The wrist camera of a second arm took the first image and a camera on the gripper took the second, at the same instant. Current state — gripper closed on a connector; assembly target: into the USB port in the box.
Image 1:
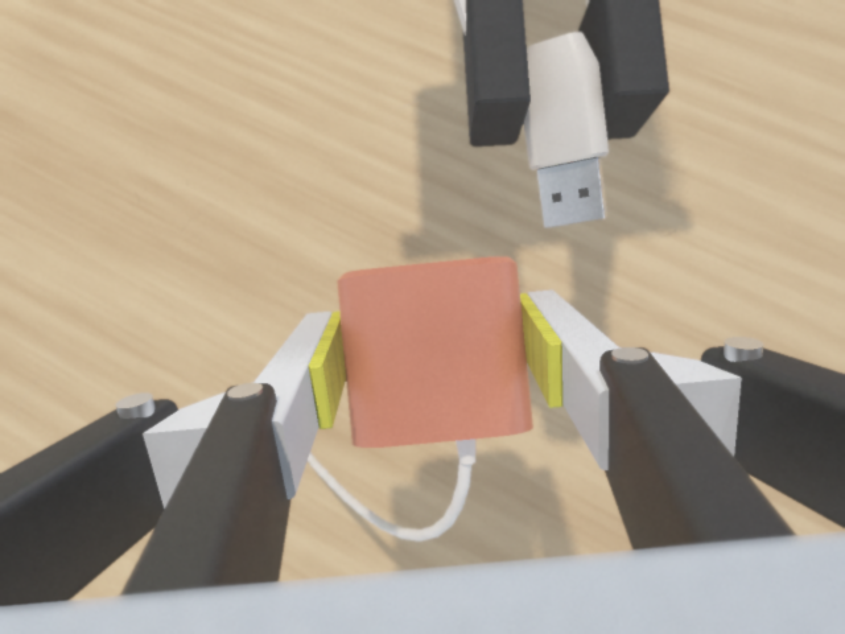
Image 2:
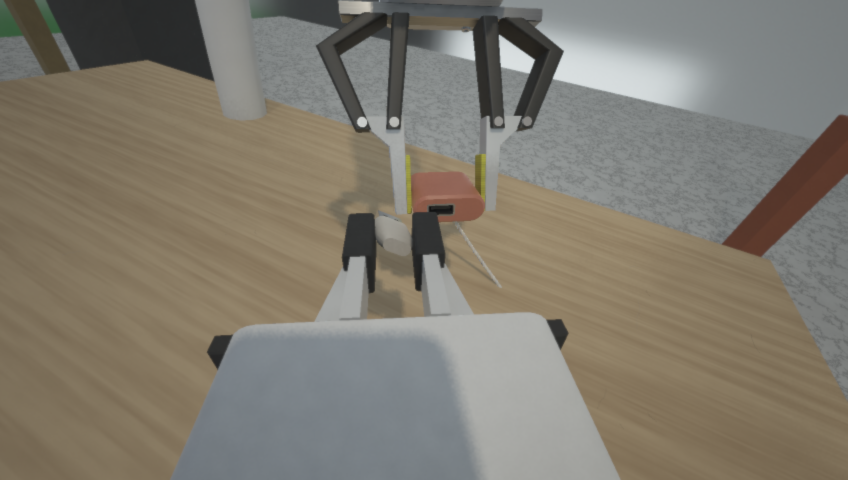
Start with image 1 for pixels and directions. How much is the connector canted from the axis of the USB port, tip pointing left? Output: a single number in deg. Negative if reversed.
-2

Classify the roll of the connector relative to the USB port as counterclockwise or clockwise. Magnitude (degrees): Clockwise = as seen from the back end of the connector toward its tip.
26 degrees clockwise

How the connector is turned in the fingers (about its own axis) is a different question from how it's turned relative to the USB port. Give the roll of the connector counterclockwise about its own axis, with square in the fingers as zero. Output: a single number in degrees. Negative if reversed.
-25

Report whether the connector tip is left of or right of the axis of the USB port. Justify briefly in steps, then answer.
Tip at (575, 223), USB port at (448, 264)
Gap along the axis ≈ 5.8 mm
Pushed straight in, it lands at (578, 252)
Its miss has a component of 130.5 px right
Scale that way ≈ 5.0 px/mm
Offset = 130.5 / 5.0 = 26.1 mm
Final answer: right

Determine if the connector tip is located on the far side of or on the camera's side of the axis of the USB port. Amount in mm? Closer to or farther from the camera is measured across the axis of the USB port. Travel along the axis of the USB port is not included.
4.7 mm to the far side

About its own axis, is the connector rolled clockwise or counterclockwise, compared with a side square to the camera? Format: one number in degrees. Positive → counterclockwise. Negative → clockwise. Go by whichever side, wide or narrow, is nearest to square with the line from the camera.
-10

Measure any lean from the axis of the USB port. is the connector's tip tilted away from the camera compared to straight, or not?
yes
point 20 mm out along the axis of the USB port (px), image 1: (439, 166)
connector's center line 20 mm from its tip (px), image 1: (563, 122)
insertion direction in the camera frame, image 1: [0.10, 1.00, -0.02]
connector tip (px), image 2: (387, 218)
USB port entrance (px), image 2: (441, 210)
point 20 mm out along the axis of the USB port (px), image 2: (448, 229)
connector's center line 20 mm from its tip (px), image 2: (392, 233)
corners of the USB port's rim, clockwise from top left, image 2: (428, 205), (453, 205), (453, 214), (428, 215)
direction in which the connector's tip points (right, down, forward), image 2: [-0.20, -0.36, 0.91]
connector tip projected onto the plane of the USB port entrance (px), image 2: (387, 213)

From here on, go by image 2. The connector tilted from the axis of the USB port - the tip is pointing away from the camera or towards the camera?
away

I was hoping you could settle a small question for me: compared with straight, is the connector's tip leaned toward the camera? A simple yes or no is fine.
No

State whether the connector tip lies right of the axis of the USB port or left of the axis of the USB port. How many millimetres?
25.9 mm left

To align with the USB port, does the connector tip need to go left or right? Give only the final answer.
right
